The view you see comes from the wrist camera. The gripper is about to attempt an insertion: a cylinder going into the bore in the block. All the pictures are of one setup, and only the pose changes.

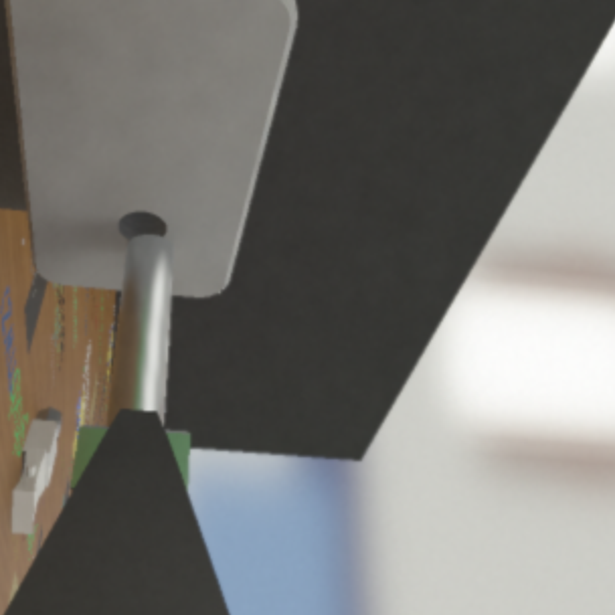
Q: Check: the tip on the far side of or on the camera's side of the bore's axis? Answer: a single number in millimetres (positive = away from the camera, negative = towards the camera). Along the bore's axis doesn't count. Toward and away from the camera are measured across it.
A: 2.7
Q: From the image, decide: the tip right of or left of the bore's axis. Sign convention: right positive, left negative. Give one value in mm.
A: 2.2

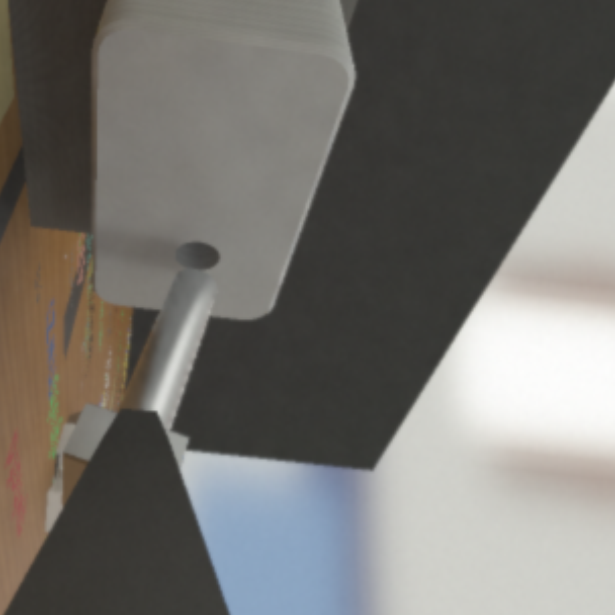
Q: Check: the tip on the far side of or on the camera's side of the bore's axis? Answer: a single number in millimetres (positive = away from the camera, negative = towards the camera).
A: 1.4
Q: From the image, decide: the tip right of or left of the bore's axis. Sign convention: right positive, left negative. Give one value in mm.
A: 0.1

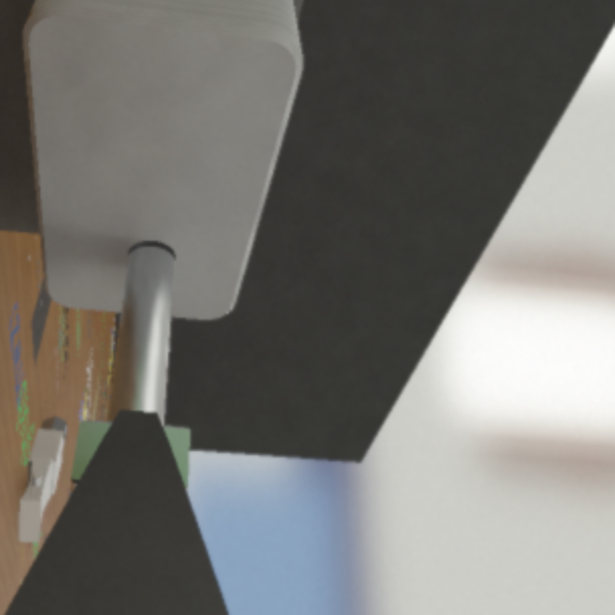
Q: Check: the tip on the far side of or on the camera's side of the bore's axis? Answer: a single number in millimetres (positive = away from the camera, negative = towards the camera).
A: 0.0
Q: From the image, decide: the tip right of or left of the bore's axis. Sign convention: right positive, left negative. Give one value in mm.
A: 0.0

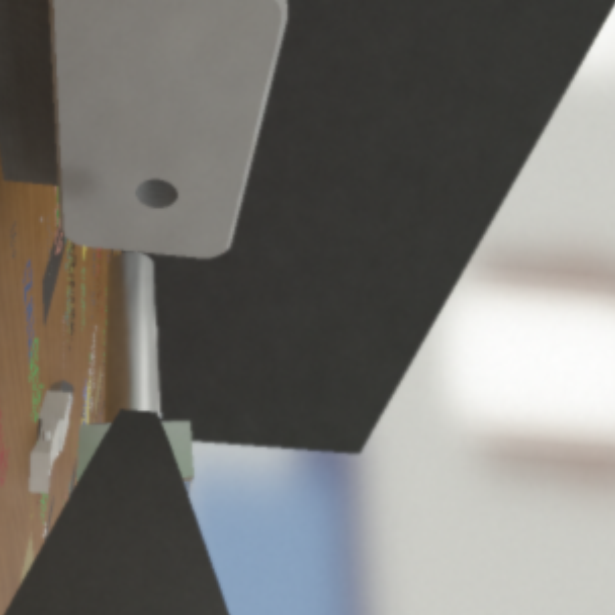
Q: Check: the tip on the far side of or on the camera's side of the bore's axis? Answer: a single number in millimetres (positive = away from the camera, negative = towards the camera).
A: -0.5
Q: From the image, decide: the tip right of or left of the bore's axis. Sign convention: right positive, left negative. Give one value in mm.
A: -4.1
